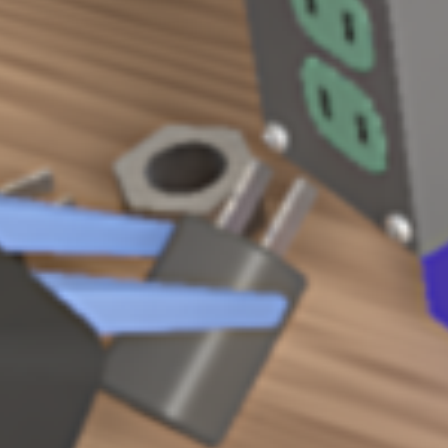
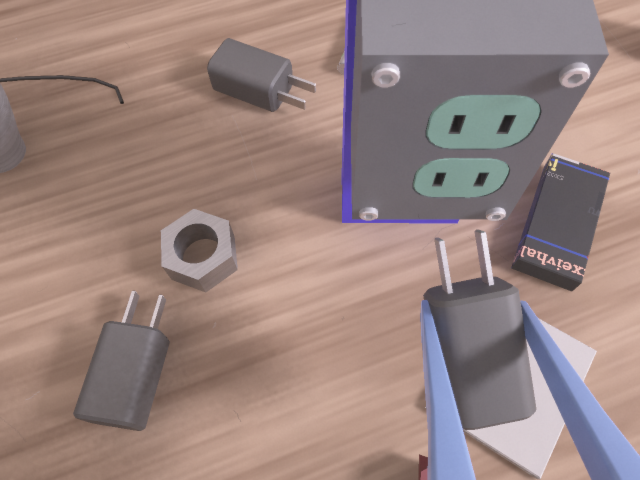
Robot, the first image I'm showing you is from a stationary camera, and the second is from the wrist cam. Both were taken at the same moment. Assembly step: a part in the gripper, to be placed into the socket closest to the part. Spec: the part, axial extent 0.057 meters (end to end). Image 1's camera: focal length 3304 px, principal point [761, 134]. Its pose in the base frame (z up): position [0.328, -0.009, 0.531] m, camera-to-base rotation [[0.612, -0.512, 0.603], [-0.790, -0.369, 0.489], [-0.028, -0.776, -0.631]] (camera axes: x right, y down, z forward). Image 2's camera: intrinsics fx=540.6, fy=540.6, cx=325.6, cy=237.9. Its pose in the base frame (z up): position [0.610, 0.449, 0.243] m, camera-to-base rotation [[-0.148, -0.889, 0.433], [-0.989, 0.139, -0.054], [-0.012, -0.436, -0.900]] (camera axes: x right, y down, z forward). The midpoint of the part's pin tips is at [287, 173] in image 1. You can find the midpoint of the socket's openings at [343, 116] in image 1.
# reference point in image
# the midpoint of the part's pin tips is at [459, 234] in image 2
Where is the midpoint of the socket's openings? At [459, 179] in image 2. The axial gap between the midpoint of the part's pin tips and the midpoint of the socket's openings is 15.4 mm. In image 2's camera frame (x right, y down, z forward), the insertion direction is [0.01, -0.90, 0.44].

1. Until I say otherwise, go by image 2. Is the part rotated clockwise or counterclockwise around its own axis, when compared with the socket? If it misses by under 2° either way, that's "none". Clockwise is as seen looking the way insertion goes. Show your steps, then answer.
Across its tip, its midline runs from [436, 239] to [482, 230]
Matched to the socket, that would run from [436, 239] to [482, 230]
So it's rolled about 0°
So: none
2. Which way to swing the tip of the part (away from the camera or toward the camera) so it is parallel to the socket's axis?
away
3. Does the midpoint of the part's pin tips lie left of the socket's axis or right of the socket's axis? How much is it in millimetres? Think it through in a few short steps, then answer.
Tip at [459, 234], socket at [459, 179]
Gap along the axis ≈ 15.4 mm
Pushed straight in, it lands at [454, 190]
Its miss has a component of 6.6 px left
Scale that way ≈ 3.33 px/mm
Offset = 6.6 / 3.33 = 2.0 mm
So: 2.0 mm left
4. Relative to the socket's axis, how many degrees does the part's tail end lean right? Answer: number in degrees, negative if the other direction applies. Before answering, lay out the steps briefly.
Tip at [459, 234]
50 mm back along its center line: [484, 389]
If it were straight, that would be at [477, 405]
The difference has a component of 8.4 px right
At about 3.58 px/mm, that's 8.4 / 3.58 = 2.3 mm
Its tail end leans asin(2.3 / 50) = 3° that way, so its tip points left
So: 3
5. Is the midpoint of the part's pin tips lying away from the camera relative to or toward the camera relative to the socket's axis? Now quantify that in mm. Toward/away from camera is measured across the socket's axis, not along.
6.4 mm away
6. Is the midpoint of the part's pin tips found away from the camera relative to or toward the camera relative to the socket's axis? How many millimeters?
6.4 mm away
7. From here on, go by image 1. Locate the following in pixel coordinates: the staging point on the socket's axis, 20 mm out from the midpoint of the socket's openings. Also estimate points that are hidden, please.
[265, 159]
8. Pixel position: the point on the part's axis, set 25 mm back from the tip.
[228, 279]
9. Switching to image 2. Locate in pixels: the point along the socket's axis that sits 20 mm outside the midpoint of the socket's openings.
[466, 238]
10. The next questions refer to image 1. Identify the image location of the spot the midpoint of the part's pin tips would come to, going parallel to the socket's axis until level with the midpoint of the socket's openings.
[346, 140]
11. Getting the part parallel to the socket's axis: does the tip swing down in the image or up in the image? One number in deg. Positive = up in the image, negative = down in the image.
-32
